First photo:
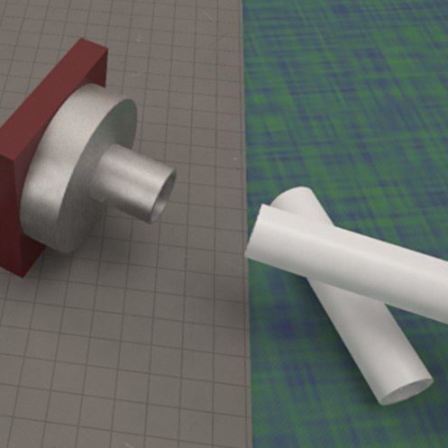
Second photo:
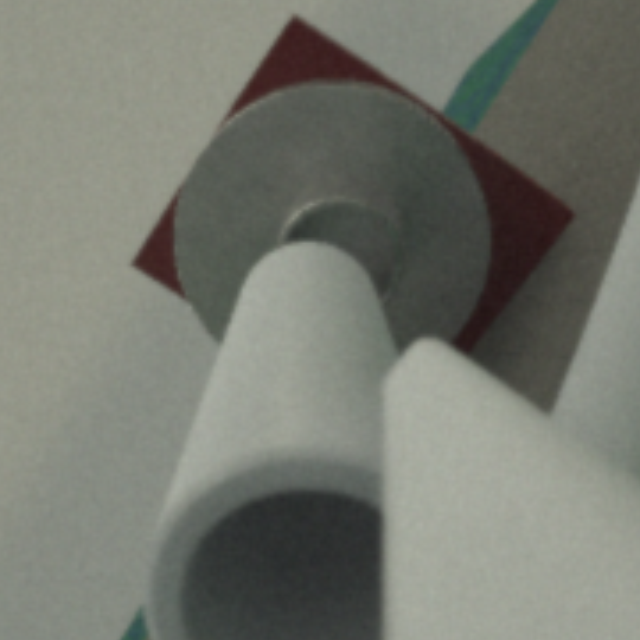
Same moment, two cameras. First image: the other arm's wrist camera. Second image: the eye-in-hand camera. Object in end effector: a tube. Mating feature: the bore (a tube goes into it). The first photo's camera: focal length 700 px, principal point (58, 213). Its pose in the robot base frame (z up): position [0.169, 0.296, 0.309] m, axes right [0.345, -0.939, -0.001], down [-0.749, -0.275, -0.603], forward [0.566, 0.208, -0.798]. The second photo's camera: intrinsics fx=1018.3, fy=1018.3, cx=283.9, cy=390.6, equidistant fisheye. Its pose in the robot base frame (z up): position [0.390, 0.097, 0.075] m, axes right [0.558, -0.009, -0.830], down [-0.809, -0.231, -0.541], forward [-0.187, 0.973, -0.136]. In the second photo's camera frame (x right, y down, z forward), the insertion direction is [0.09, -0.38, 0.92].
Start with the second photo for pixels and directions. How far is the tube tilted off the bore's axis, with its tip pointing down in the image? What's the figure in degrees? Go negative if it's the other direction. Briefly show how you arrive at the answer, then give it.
Tip at (308, 310)
50 mm back along its center line: (308, 384)
If it were straight, that would be at (281, 424)
The difference has a component of 39.1 px up in the image
At about 6.96 px/mm, that's 39.1 / 6.96 = 5.6 mm
Its back end leans asin(5.6 / 50) = 6° that way, so its tip points down in the image
Answer: 6
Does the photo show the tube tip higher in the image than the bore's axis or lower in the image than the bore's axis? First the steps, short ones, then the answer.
Tip at (308, 310), bore at (339, 261)
Gap along the axis ≈ 43.6 mm
Pushed straight in, it lands at (322, 251)
Its miss has a component of 10.4 px up in the image
Scale that way ≈ 4.39 px/mm
Offset = 10.4 / 4.39 = 2.4 mm
Answer: Higher
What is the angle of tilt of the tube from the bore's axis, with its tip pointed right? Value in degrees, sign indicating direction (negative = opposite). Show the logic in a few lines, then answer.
Tip at (308, 310)
50 mm back along its center line: (308, 384)
If it were straight, that would be at (281, 424)
The difference has a component of 26.5 px right
At about 7.53 px/mm, that's 26.5 / 7.53 = 3.5 mm
Its back end leans asin(3.5 / 50) = 4° that way, so its tip points left
Answer: -4
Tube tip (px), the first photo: (253, 230)
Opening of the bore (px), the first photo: (163, 197)
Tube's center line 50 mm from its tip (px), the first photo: (368, 267)
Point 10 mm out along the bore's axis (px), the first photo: (183, 205)
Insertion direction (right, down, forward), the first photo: [-0.86, -0.41, 0.31]
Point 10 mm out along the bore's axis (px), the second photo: (337, 274)
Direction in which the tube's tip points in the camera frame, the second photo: [0.02, -0.27, 0.96]
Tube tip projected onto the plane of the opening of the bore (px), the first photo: (164, 191)
